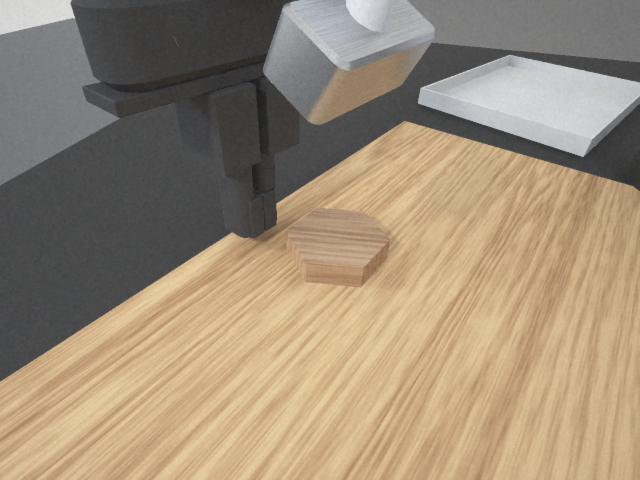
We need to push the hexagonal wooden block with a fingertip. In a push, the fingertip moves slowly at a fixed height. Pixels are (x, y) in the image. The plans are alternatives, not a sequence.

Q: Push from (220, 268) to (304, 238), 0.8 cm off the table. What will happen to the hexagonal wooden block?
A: It slides, and turns clockwise by about 20° (seen from above).

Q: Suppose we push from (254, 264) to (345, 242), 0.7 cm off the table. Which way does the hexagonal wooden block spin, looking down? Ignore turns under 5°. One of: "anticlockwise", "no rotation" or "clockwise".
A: no rotation

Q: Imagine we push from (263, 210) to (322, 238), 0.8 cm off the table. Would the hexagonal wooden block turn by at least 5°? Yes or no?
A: No

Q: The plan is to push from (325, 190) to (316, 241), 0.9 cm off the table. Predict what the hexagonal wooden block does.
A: It slides, and turns counterclockwise by about 45° (seen from above).

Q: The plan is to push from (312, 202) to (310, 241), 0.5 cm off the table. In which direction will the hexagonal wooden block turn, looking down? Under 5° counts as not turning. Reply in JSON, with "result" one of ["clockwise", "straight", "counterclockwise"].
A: {"result": "counterclockwise"}

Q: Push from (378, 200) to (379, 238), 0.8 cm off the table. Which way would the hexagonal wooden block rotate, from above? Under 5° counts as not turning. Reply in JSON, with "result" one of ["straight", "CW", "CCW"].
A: {"result": "CW"}

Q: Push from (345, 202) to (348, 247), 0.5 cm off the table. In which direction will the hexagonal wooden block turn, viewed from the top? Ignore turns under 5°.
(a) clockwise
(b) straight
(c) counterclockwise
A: a

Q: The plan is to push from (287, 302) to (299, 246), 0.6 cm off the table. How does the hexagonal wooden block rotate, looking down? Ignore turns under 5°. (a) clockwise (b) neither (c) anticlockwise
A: a

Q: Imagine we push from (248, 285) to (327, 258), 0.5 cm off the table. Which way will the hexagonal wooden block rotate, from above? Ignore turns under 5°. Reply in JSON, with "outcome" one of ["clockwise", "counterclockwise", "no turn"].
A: {"outcome": "counterclockwise"}

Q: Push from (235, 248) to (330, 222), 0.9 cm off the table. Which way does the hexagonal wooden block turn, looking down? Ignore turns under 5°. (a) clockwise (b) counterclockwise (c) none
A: a
